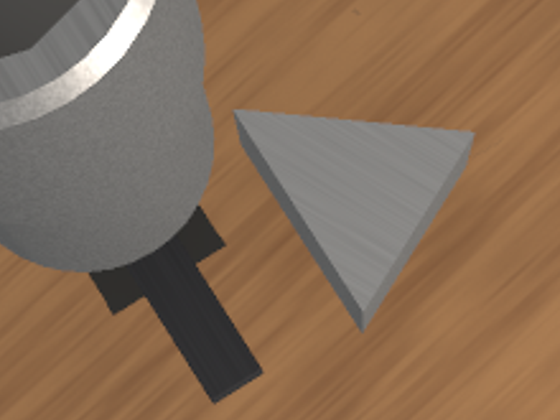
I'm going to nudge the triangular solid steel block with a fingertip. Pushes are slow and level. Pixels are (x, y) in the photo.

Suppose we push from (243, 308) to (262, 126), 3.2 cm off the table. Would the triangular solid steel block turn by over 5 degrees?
Yes
